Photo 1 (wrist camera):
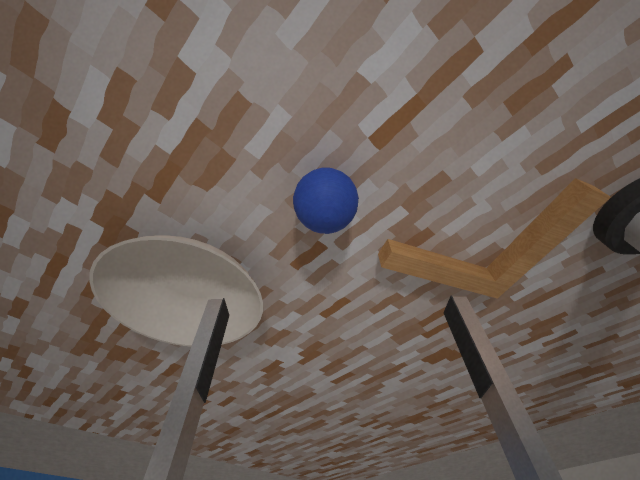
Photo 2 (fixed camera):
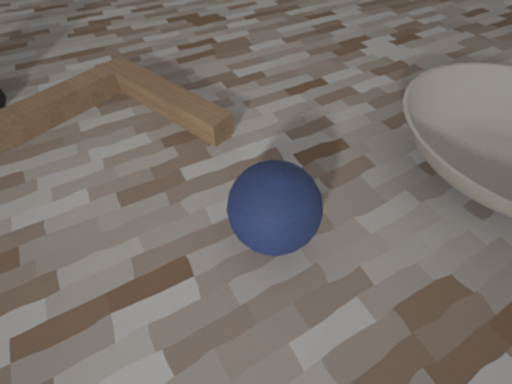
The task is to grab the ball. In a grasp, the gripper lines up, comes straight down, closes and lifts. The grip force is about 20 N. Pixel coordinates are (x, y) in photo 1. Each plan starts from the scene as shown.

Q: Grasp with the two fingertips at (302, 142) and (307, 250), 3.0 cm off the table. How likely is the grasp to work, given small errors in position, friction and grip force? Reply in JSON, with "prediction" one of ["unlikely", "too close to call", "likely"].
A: {"prediction": "too close to call"}

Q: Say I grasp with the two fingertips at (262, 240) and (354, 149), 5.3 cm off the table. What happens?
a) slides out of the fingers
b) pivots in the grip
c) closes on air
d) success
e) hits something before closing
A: c

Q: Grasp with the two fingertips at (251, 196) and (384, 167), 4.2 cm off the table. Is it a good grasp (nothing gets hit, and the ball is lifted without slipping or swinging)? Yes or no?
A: No

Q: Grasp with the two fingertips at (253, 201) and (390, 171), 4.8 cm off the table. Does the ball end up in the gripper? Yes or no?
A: No

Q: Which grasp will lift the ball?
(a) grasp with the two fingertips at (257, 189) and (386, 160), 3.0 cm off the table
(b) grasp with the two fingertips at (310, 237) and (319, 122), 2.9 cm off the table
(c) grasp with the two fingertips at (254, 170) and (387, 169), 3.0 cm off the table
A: (b)

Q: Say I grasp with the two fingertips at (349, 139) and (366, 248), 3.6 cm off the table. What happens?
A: It slips out as the fingers close.
